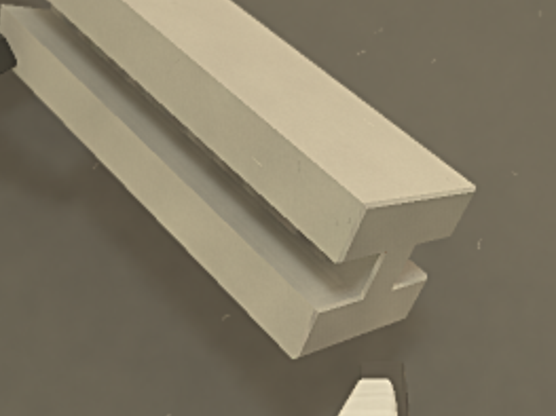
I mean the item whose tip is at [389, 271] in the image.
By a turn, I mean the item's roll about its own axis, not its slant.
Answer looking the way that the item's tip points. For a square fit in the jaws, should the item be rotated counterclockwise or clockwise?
Clockwise
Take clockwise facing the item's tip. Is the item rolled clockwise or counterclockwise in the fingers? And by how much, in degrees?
Clockwise, 30°
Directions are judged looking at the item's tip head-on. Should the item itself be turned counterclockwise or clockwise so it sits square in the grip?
Counterclockwise
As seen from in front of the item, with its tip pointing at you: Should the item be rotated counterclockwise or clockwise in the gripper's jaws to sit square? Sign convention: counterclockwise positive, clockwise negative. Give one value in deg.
30
